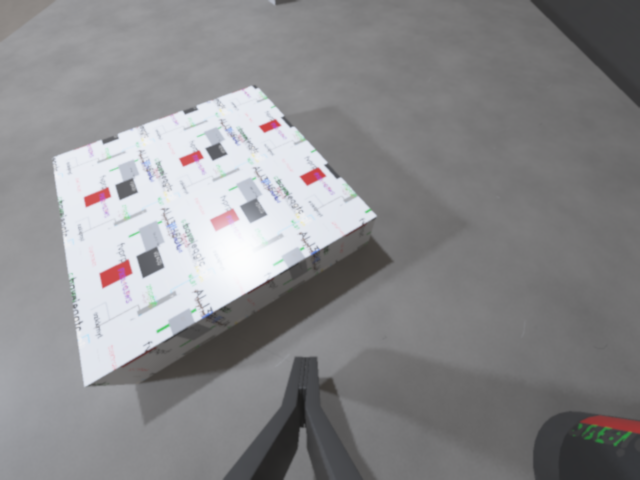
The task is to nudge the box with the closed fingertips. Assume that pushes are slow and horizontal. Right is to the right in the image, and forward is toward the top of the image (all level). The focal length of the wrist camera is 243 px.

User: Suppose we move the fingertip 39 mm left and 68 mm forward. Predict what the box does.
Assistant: It slides along with almost no turn.
